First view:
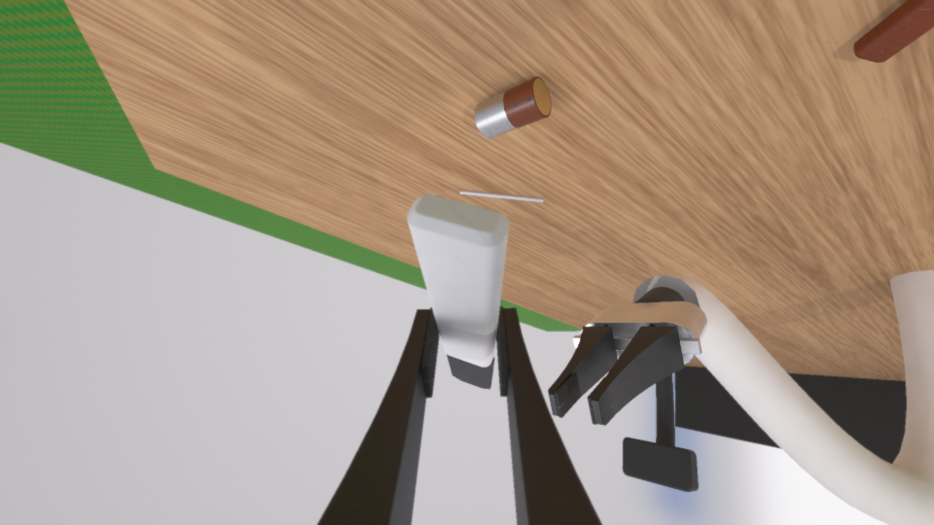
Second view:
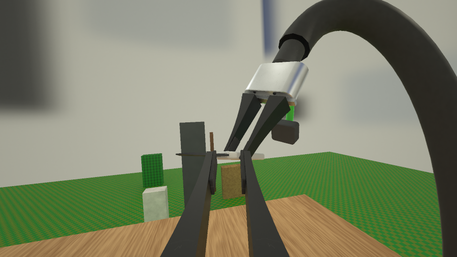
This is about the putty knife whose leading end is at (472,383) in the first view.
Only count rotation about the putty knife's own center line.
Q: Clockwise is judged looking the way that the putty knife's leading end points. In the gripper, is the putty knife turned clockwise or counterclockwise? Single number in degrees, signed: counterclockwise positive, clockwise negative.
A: -20
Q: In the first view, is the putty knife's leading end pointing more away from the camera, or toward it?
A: away
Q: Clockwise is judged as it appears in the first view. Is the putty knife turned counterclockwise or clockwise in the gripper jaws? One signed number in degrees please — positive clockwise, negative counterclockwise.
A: 20
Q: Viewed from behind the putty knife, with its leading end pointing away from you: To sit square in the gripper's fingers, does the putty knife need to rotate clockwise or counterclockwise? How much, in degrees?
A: counterclockwise, 20 degrees
